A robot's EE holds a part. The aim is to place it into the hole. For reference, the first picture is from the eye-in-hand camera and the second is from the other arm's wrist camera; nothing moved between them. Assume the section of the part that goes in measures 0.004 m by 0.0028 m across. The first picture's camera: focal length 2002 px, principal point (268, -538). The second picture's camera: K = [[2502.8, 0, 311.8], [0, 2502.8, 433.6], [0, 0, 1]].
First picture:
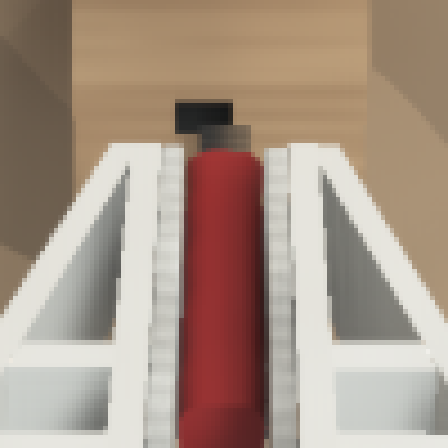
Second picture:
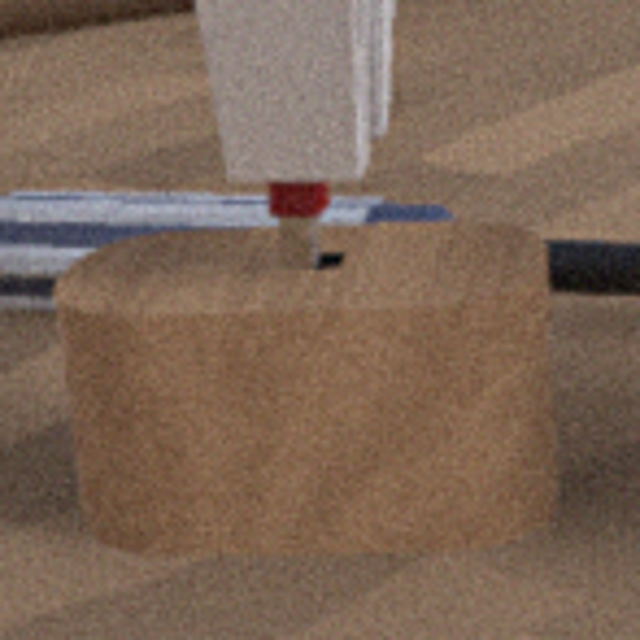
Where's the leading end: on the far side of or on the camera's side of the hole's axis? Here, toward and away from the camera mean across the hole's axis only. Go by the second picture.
Camera's side
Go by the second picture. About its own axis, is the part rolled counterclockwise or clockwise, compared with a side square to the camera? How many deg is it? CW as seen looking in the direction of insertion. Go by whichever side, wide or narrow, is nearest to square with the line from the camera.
Can't tell exactly from this view: probably between 48 degrees clockwise and 3 degrees clockwise. I'd look again from closer, or from another side.
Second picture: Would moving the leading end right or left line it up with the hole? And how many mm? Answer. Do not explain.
2.0 mm right
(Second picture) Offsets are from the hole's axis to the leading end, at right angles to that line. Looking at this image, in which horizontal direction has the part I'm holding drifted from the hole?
To the left.
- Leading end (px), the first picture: (224, 139)
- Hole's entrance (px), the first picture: (203, 117)
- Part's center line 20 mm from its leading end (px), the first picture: (223, 315)
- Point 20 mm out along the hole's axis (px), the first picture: (198, 299)
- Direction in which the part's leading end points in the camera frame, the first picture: [-0.01, -0.29, 0.96]
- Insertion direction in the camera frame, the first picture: [-0.01, -0.33, 0.94]
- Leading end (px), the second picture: (301, 262)
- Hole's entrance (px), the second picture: (325, 260)
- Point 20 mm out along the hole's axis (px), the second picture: (304, 33)
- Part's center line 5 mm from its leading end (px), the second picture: (298, 207)
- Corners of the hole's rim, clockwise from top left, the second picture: (310, 253), (347, 251), (339, 268), (301, 269)
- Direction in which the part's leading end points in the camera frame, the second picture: [0.05, 0.92, 0.38]
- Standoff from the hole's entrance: 0.4 mm
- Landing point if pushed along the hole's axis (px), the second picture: (301, 267)
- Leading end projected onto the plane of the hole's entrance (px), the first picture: (224, 135)
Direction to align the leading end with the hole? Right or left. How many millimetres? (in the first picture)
1.7 mm left
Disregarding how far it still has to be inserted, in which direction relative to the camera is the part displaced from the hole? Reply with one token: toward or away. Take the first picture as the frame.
away
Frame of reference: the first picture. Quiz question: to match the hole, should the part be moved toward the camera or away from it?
Toward it
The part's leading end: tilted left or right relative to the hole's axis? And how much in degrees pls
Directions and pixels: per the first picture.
0 degrees
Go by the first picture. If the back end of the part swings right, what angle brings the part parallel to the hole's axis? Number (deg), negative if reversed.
0
